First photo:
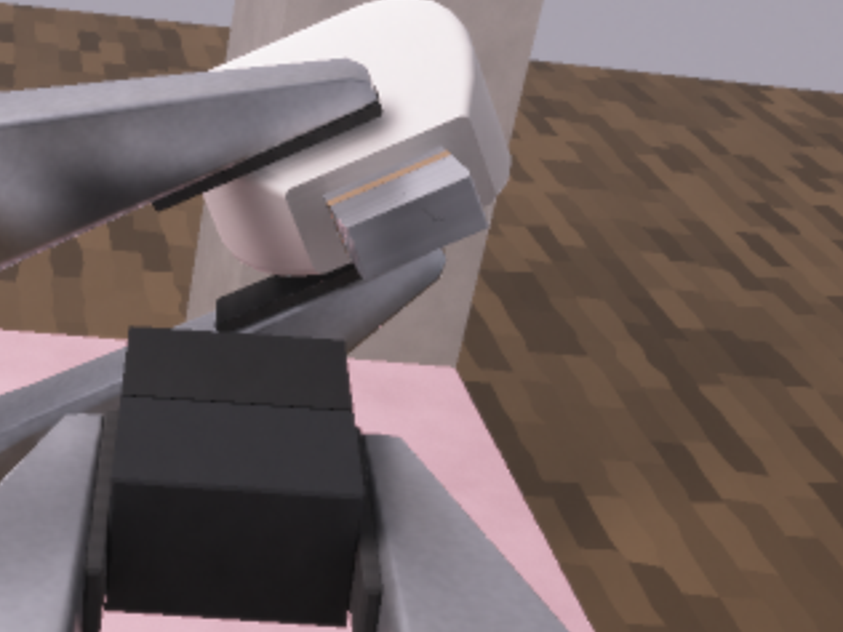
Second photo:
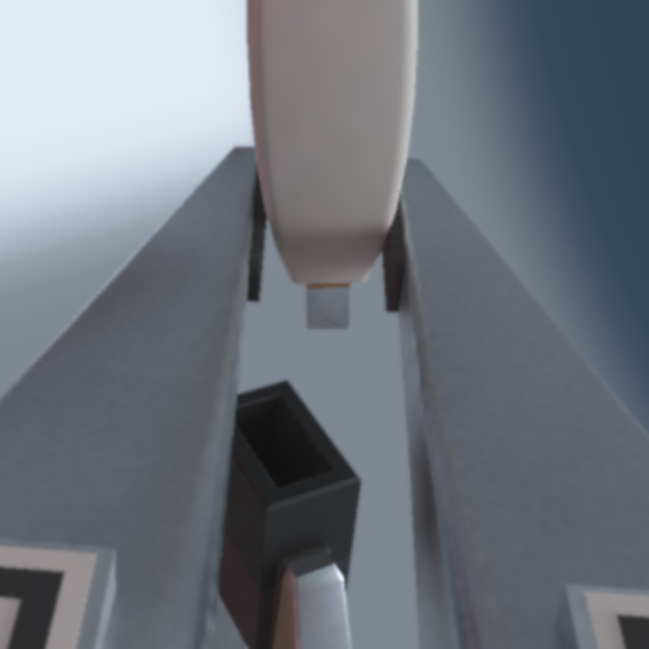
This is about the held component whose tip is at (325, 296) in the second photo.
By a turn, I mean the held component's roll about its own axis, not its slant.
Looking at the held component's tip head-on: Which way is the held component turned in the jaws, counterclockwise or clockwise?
Clockwise

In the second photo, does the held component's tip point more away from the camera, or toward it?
Away
